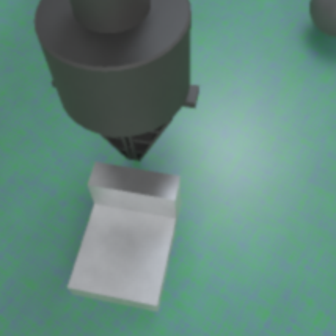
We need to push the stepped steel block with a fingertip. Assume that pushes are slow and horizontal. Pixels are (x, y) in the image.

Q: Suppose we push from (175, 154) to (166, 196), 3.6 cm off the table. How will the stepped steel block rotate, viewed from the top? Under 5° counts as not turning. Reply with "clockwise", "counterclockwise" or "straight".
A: clockwise
